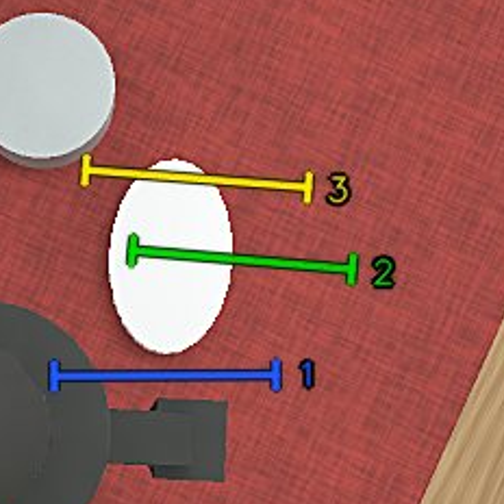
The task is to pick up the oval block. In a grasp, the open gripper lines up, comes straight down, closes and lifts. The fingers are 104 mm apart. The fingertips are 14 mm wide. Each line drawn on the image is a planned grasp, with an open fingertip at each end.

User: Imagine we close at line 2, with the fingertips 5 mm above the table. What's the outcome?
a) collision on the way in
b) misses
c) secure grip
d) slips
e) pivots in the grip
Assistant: a
